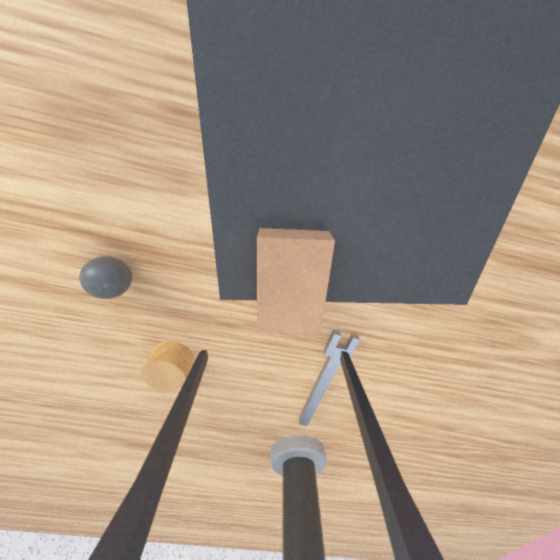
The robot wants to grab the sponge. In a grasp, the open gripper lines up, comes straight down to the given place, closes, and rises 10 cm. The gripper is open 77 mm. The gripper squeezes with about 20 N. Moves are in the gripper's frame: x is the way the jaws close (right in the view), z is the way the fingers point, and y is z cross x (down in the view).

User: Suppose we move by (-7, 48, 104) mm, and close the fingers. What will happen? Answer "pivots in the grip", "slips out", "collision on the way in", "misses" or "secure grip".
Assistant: collision on the way in

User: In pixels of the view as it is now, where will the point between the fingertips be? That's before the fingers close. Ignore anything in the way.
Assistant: (269, 315)
